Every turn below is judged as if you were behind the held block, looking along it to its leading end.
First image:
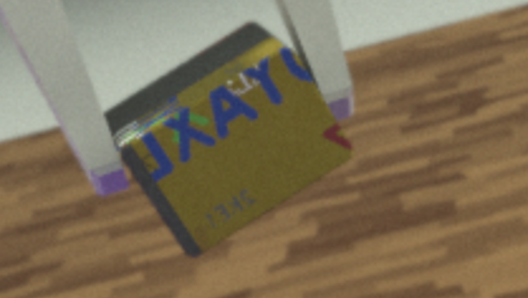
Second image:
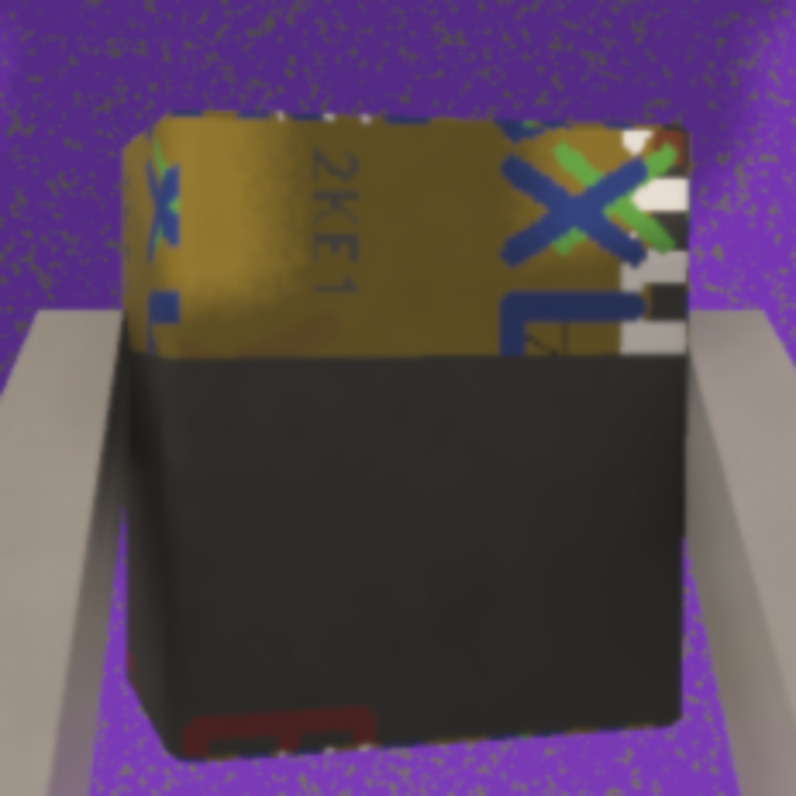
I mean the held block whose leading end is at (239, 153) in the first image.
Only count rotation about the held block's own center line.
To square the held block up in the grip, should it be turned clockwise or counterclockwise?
Counterclockwise
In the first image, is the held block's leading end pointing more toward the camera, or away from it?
Toward
